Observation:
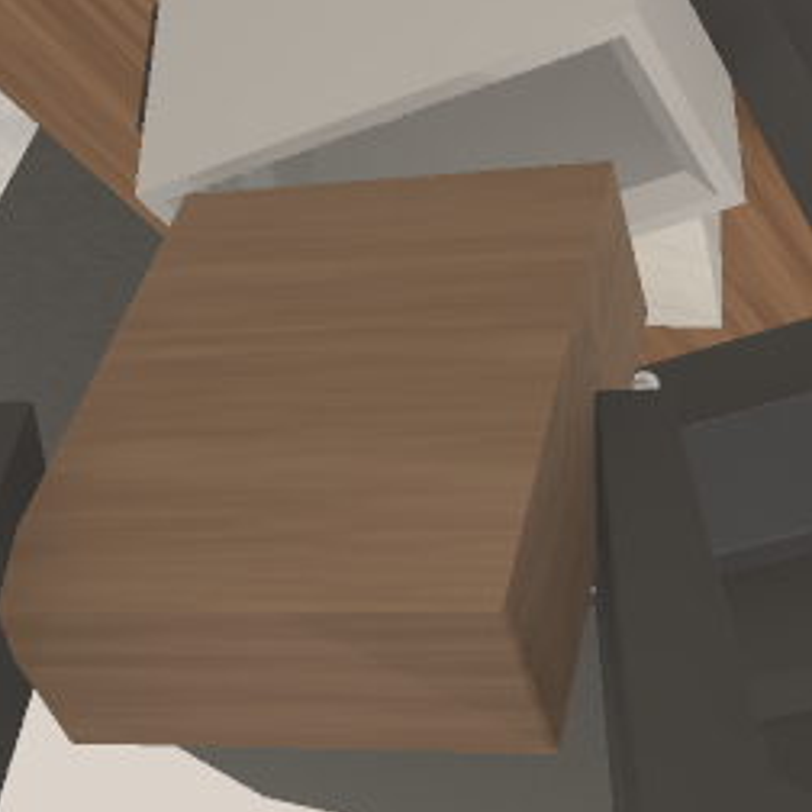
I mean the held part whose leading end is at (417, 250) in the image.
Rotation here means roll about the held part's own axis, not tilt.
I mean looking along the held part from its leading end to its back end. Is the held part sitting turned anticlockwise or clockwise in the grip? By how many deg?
13° clockwise
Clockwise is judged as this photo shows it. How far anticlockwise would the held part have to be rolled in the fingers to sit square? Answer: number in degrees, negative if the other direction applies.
-13
